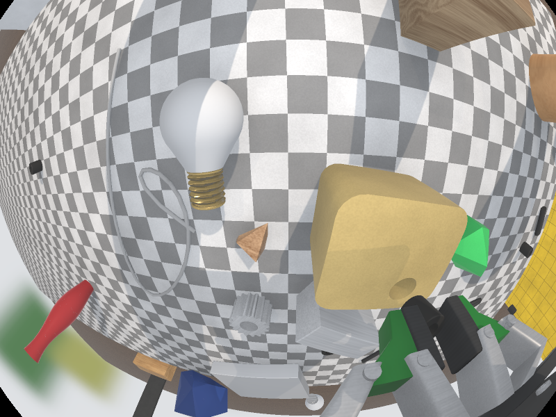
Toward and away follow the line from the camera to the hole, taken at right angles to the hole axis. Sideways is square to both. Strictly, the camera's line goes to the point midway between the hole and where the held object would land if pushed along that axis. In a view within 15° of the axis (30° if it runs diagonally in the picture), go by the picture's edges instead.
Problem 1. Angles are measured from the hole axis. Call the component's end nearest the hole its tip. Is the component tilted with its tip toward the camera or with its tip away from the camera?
It's tilted 10° with its tip away from the camera.
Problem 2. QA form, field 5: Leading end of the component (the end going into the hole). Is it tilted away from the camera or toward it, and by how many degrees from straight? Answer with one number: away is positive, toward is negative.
10°
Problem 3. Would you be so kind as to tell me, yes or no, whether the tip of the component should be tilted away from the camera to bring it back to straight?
No
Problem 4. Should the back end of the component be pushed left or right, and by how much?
Left, 12°
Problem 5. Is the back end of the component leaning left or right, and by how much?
Right, 12°
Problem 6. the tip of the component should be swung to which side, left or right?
right
